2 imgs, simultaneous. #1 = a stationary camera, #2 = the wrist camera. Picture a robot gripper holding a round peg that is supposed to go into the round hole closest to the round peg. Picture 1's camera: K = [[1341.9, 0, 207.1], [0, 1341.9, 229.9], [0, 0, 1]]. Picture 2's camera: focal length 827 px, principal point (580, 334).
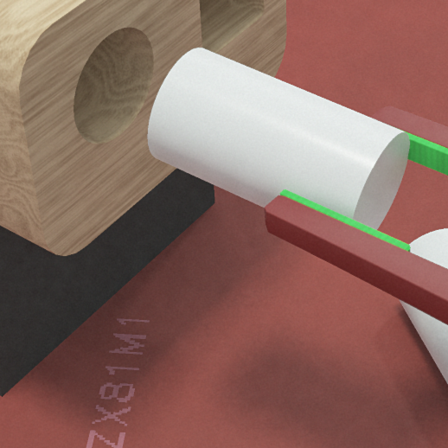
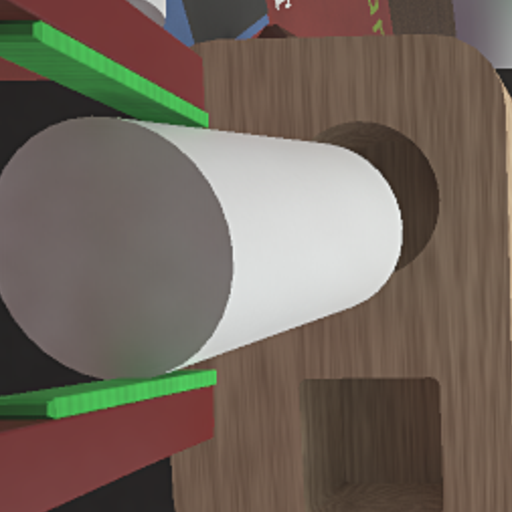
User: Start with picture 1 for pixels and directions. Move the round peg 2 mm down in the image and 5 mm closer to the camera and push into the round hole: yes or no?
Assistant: No. Tilt the round peg's rear end 7° closer to the camera, pivoting on its leading end. Then make that move, and slide it straight in.
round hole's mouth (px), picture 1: (114, 86)
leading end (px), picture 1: (181, 104)
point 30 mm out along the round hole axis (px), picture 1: (226, 135)
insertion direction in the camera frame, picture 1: [-0.79, -0.38, 0.47]
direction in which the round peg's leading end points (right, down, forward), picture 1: [-0.84, -0.40, 0.36]
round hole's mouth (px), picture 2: (361, 200)
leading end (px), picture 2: (321, 228)
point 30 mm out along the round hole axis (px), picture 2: (294, 183)
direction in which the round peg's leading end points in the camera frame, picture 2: [0.12, -0.17, 0.98]
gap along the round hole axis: 14 mm
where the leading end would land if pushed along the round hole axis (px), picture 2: (349, 232)
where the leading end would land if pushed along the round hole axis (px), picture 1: (131, 82)
